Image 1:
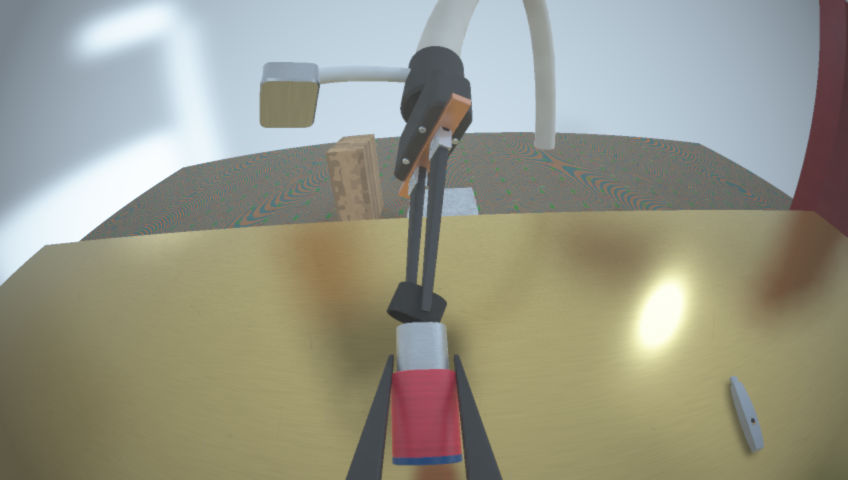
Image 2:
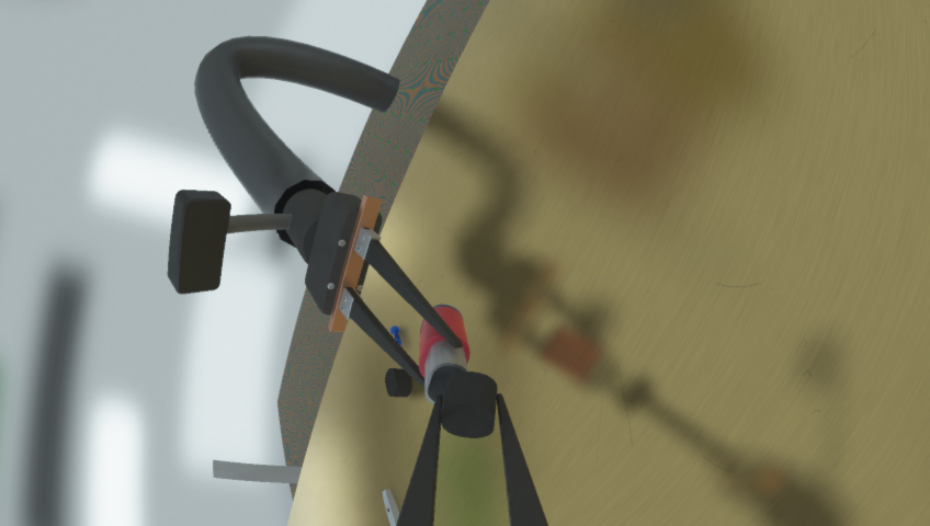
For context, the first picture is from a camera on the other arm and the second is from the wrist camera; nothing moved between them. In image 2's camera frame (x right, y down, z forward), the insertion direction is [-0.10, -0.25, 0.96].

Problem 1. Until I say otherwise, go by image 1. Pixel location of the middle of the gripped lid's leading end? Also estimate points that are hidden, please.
[411, 321]

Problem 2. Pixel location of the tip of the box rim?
[421, 328]

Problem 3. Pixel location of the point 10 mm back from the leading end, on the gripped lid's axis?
[418, 305]

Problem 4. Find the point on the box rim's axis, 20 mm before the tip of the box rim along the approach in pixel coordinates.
[419, 292]

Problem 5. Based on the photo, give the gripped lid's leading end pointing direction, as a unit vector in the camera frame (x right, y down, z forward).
[-0.37, 0.80, -0.47]

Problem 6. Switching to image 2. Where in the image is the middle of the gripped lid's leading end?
[471, 390]

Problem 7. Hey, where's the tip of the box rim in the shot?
[446, 385]

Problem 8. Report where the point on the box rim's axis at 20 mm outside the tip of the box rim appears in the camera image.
[449, 411]

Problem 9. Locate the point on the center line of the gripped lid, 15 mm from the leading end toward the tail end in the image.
[467, 419]

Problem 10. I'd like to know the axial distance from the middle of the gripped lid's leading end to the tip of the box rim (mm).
7.4 mm

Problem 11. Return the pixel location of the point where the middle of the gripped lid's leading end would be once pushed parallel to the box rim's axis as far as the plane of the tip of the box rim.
[470, 381]

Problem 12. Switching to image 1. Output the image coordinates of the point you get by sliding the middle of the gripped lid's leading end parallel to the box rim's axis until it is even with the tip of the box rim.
[411, 335]

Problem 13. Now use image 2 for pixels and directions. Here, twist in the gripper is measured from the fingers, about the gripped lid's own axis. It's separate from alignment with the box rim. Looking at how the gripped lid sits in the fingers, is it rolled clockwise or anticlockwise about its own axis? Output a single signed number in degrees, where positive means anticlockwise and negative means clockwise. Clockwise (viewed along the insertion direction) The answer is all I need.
+1

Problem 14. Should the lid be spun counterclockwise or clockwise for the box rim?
Clockwise

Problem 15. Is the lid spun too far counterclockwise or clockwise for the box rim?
Counterclockwise

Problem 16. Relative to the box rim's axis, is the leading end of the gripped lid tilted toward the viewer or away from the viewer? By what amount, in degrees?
Toward, 20°

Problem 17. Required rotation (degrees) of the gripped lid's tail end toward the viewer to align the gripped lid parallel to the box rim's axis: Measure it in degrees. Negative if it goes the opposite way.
+20

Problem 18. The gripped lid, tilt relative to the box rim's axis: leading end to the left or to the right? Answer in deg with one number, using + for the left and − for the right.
-14

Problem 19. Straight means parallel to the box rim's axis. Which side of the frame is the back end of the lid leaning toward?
Left

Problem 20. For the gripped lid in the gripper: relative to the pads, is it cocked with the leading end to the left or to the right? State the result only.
Right

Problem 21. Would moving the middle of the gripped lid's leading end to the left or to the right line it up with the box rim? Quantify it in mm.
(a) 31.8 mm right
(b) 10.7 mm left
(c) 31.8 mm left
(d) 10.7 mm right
b
